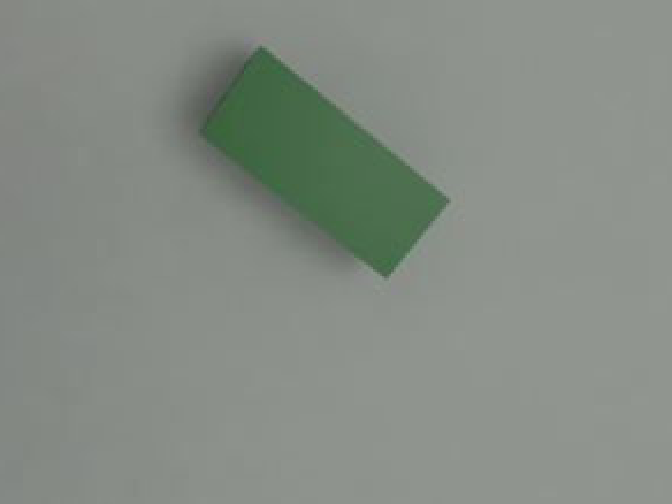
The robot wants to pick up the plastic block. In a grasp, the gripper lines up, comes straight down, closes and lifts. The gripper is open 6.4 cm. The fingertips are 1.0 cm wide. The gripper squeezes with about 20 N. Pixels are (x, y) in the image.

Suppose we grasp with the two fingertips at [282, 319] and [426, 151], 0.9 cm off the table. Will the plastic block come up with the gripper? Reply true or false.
true
